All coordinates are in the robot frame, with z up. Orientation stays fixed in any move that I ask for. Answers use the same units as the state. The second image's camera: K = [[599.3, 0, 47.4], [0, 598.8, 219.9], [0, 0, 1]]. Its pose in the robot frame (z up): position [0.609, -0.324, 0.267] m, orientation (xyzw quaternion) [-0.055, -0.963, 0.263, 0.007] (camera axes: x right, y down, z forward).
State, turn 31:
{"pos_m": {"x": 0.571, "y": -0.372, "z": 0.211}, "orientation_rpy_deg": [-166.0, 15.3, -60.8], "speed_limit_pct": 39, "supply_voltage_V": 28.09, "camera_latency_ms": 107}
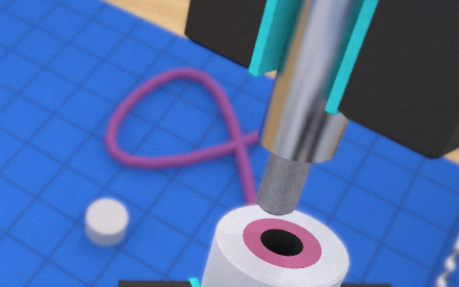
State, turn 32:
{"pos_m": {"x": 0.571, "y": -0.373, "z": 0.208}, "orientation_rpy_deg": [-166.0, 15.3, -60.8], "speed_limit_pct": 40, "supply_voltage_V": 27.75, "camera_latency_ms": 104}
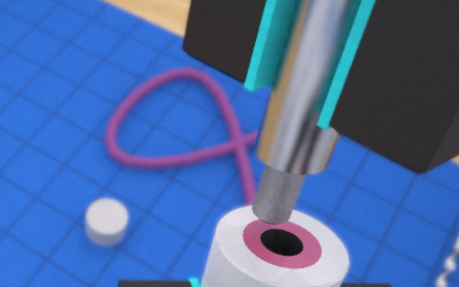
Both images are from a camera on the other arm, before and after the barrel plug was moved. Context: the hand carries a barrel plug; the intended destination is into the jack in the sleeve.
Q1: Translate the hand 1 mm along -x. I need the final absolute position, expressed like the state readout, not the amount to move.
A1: {"x": 0.570, "y": -0.373, "z": 0.208}

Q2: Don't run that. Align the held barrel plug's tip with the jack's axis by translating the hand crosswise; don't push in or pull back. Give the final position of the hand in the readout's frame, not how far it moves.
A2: {"x": 0.569, "y": -0.370, "z": 0.209}
